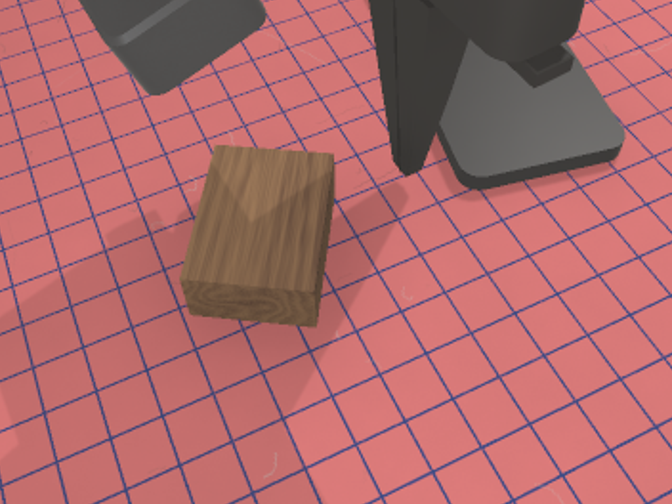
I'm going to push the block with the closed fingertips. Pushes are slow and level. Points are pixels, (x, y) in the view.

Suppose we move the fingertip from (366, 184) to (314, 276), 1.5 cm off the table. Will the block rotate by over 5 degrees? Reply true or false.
true
